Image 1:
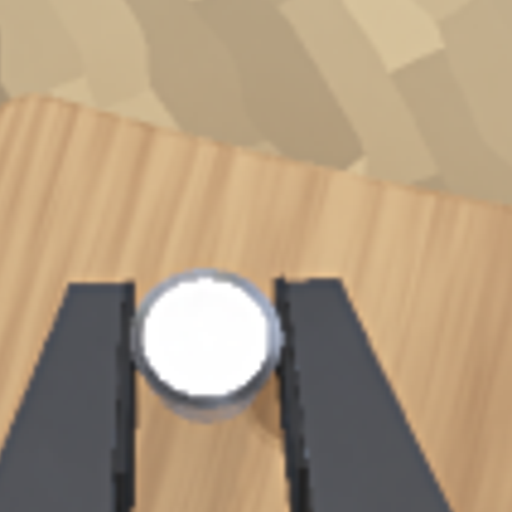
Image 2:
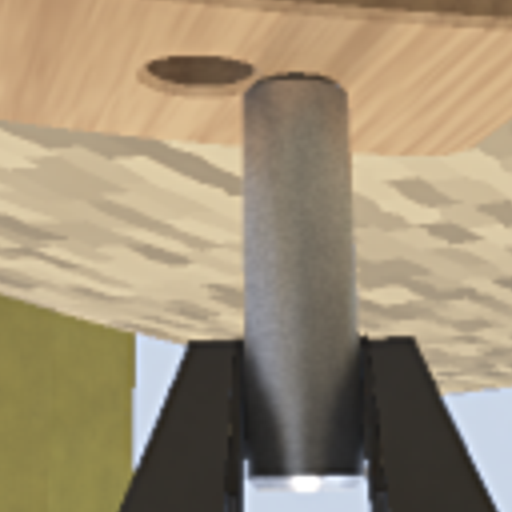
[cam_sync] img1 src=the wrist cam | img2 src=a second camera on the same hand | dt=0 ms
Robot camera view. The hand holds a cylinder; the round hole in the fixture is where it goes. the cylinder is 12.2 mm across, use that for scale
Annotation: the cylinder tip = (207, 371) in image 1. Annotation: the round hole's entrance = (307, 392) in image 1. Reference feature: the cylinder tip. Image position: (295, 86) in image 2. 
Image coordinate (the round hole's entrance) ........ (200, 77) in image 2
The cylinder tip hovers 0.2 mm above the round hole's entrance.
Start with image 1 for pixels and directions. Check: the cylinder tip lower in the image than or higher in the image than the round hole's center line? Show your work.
Tip at (207, 371), round hole at (307, 392)
Gap along the axis ≈ 0.2 mm
Pushed straight in, it lands at (207, 371)
Its miss has a component of 22.0 px toward the top of the picture
Scale that way ≈ 8.62 px/mm
Offset = 22.0 / 8.62 = 2.6 mm
=> Higher

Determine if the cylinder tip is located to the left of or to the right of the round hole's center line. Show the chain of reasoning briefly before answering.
Tip at (207, 371), round hole at (307, 392)
Gap along the axis ≈ 0.2 mm
Pushed straight in, it lands at (207, 371)
Its miss has a component of 100.5 px to the left
Scale that way ≈ 9.34 px/mm
Offset = 100.5 / 9.34 = 10.8 mm
=> Left
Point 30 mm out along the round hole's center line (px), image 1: (327, 377)
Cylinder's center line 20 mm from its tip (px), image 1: (206, 359)
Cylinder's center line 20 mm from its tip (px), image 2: (299, 251)
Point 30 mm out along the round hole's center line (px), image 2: (197, 333)
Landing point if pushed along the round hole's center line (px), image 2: (295, 85)

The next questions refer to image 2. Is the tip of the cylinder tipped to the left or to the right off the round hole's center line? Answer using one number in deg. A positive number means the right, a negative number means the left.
0
